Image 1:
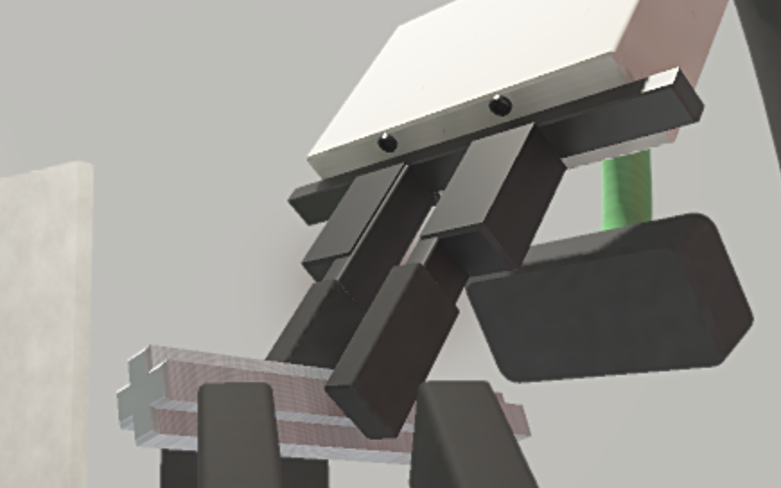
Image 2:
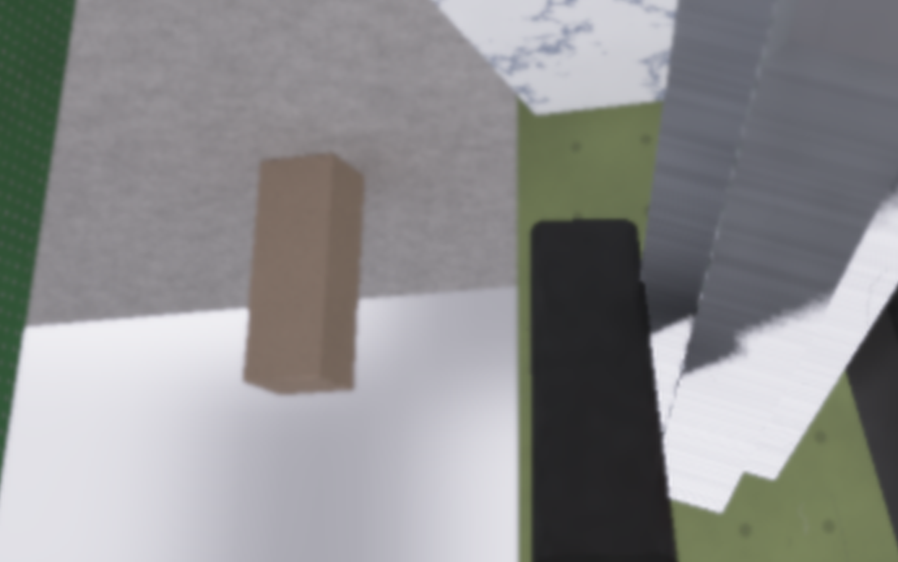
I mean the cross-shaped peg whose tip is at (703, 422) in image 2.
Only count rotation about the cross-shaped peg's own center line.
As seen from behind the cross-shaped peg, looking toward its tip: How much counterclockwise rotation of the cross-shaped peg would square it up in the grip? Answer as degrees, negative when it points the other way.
17
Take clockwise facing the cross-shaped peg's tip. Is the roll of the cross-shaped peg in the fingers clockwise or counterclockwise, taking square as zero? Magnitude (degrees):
17 degrees counterclockwise
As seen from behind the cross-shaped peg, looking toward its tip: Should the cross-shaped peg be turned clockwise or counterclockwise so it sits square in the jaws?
counterclockwise
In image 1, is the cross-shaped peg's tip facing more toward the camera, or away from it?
toward
